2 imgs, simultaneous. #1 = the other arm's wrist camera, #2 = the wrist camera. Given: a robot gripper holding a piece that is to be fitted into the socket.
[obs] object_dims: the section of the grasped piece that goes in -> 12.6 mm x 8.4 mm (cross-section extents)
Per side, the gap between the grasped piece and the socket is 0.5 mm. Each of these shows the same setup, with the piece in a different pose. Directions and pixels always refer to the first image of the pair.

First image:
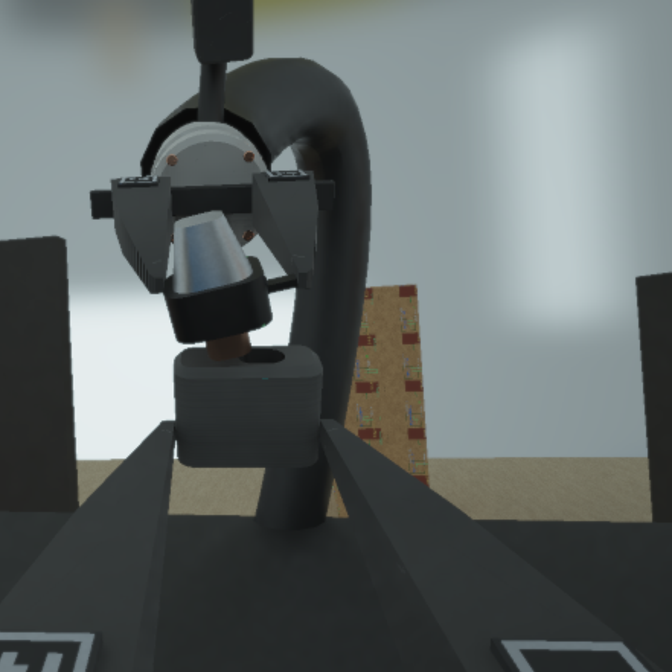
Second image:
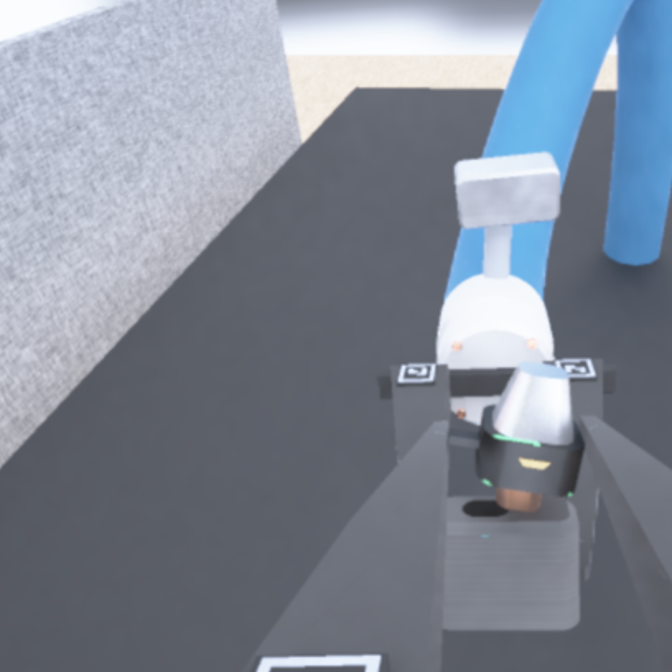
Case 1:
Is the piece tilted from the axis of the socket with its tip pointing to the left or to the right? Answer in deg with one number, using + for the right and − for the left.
12
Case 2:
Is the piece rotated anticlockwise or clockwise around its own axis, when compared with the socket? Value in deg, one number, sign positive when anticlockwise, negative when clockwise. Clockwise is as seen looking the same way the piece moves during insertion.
2
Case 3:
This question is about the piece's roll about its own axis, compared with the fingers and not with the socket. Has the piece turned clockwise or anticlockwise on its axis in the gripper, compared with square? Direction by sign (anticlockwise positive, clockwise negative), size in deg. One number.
0
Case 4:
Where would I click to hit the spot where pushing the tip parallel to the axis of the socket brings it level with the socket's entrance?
(230, 356)

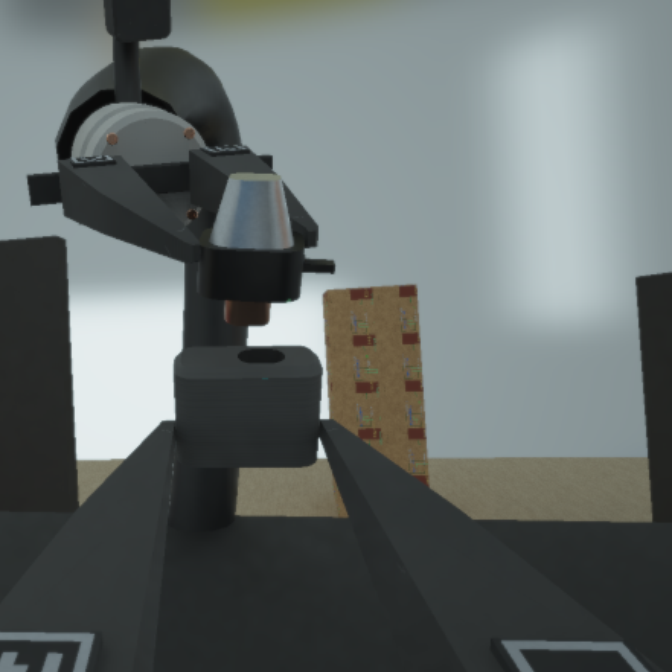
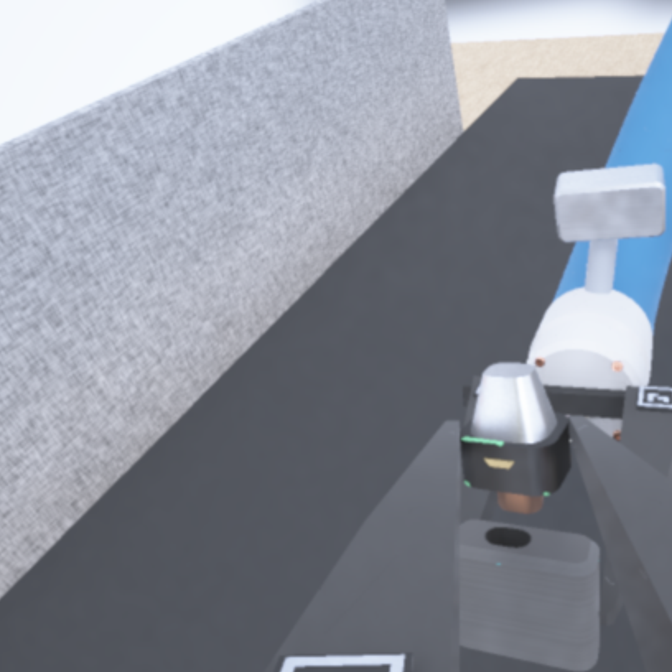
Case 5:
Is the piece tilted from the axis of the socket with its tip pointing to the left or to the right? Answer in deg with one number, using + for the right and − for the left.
-3
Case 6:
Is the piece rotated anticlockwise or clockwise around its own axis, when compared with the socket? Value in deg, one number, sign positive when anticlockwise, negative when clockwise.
-6
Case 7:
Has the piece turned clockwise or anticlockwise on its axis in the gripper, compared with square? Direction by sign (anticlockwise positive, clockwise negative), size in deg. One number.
-24
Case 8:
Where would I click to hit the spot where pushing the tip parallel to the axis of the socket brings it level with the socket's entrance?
(246, 356)
